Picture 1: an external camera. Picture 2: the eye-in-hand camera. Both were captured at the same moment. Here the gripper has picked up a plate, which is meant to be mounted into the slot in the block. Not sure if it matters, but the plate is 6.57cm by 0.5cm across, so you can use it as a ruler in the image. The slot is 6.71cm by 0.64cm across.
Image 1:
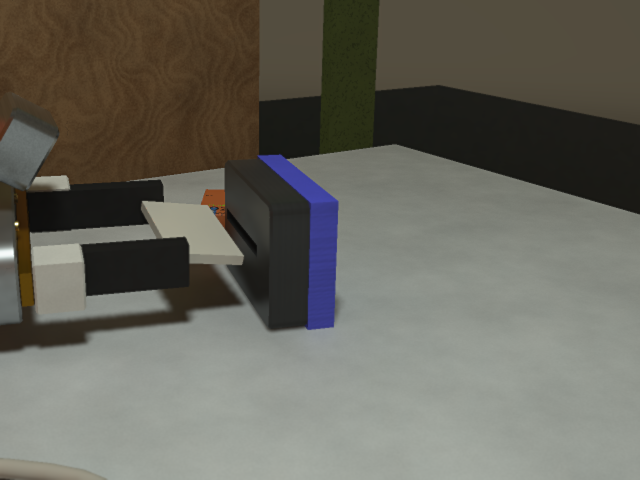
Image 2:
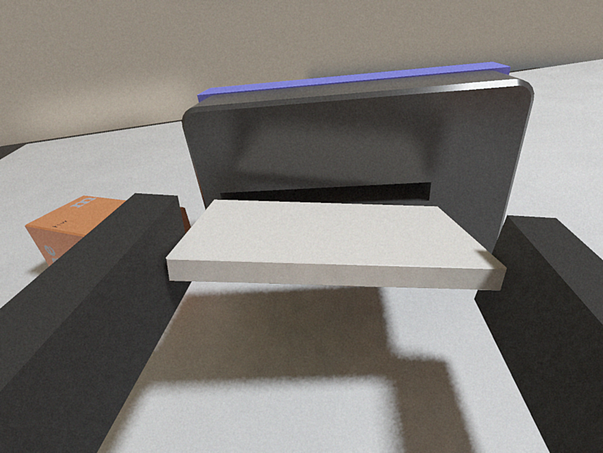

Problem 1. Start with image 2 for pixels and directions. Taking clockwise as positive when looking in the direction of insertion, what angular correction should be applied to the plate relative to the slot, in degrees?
-6.8°
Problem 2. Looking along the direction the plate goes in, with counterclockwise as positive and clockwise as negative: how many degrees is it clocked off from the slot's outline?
-6.8°
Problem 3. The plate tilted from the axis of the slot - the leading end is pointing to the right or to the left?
left
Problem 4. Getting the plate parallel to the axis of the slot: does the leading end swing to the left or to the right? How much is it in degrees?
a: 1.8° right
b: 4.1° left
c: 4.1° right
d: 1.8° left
c
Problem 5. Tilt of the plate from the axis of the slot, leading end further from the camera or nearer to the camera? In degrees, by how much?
9.6° further
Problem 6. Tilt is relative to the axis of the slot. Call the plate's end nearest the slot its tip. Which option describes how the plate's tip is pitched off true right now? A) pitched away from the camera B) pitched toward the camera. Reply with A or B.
A
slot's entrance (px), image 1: (241, 231)
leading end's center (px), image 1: (224, 233)
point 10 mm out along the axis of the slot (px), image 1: (222, 232)
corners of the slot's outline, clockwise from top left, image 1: (227, 208), (257, 245), (256, 257), (227, 218)
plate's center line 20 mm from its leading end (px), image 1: (187, 231)
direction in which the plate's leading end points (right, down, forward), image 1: [0.90, 0.05, 0.44]
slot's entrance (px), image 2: (322, 196)
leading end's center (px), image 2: (325, 211)
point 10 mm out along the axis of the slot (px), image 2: (320, 211)
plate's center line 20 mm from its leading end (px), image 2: (329, 238)
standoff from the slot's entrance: 9.5 mm
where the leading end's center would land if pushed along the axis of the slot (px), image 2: (326, 196)
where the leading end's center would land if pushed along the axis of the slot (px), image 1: (241, 232)
